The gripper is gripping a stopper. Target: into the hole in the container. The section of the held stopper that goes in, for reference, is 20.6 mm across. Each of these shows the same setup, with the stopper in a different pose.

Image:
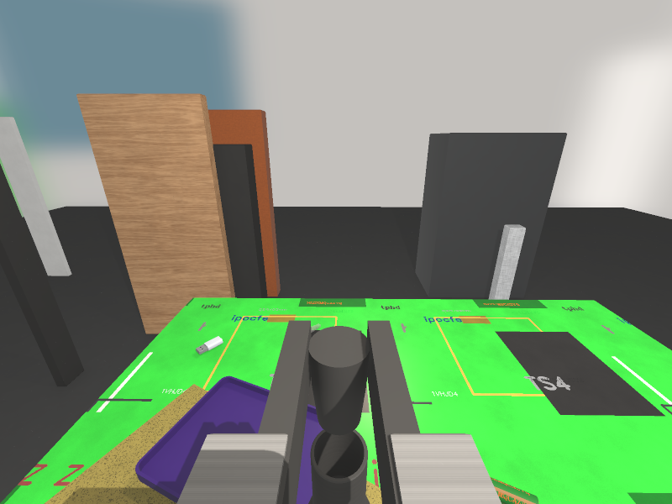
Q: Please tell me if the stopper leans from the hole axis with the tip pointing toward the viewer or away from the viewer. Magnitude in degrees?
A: 0°

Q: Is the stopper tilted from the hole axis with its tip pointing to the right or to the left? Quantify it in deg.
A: 0°

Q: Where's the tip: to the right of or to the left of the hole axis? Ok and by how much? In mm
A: 0 mm
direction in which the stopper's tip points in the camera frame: [0.00, 0.93, 0.36]

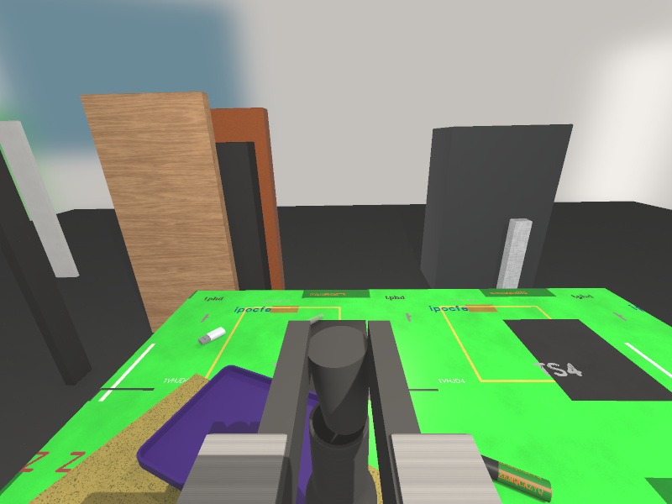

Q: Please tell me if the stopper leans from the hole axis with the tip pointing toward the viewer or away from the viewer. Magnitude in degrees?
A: 0°

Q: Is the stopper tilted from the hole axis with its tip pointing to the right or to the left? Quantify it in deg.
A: right, 4°

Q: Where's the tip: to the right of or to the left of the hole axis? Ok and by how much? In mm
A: right, 3 mm
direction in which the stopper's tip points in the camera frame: [0.10, 0.93, 0.36]

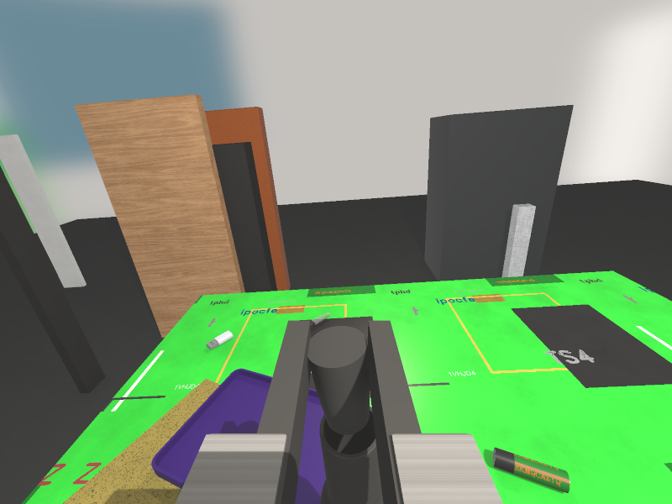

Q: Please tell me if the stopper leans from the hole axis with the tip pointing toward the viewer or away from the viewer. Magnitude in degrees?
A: toward, 1°

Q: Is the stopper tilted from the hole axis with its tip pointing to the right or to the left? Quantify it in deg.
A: right, 3°

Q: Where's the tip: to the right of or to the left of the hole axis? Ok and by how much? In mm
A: left, 1 mm
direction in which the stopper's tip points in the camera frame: [0.13, 0.92, 0.36]

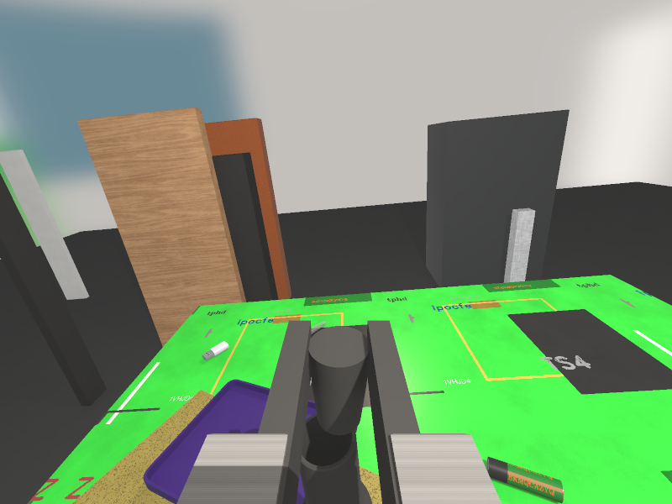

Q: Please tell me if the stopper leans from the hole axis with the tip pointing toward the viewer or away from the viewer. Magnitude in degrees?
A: away, 1°

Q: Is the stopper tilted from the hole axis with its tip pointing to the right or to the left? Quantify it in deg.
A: left, 5°

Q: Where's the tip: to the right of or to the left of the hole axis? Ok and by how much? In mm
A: right, 7 mm
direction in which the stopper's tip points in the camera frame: [0.00, 0.93, 0.36]

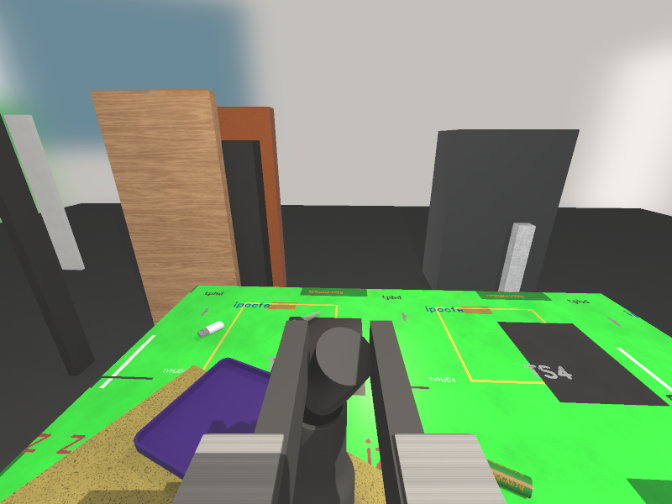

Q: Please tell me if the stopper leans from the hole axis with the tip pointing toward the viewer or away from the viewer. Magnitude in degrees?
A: away, 21°

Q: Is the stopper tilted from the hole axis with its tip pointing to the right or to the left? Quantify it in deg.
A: left, 15°

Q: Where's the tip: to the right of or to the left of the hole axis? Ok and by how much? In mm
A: right, 1 mm
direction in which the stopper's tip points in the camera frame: [-0.29, 0.72, 0.63]

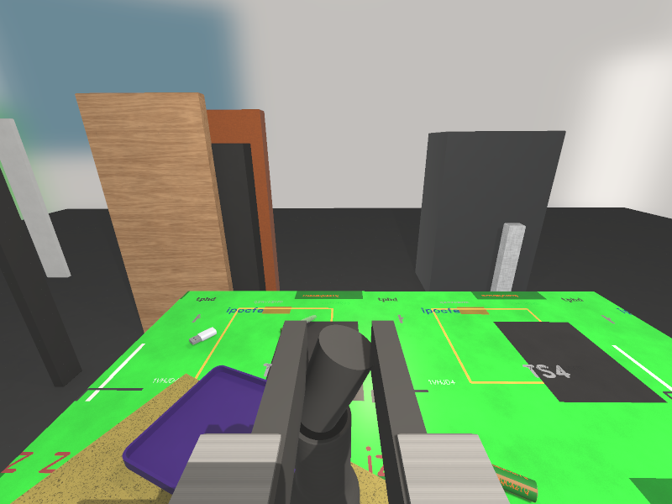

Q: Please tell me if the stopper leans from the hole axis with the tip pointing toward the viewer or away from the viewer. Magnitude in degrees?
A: away, 3°

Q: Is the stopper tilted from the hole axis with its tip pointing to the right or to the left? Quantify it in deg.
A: left, 21°

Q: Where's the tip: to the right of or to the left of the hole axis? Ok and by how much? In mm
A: left, 2 mm
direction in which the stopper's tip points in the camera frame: [-0.35, 0.87, 0.34]

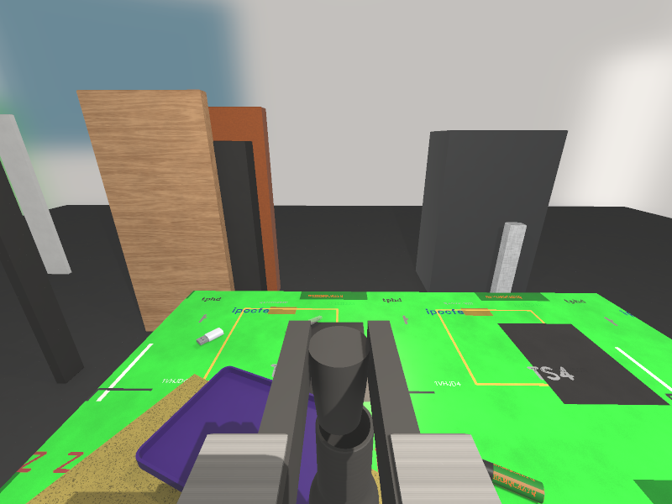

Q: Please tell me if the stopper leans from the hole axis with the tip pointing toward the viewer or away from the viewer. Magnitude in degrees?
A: 0°

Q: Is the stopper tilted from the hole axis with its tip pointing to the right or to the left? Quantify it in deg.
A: 0°

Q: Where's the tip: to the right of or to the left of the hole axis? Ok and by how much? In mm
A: left, 2 mm
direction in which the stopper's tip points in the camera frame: [0.00, 0.93, 0.36]

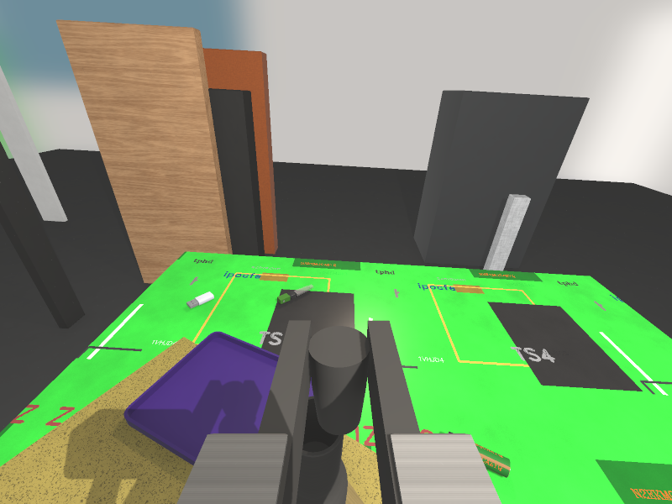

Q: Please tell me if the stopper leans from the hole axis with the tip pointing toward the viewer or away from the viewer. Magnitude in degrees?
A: toward, 8°

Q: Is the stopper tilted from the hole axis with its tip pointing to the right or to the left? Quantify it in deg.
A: right, 3°

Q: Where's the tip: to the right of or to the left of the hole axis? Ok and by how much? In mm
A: right, 10 mm
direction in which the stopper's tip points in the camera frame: [0.00, 0.93, 0.36]
